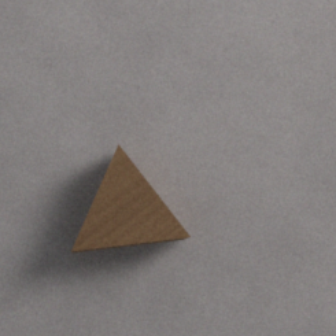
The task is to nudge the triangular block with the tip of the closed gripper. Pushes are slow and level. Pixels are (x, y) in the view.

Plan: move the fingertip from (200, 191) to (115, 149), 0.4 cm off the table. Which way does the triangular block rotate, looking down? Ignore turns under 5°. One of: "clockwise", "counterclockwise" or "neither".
counterclockwise
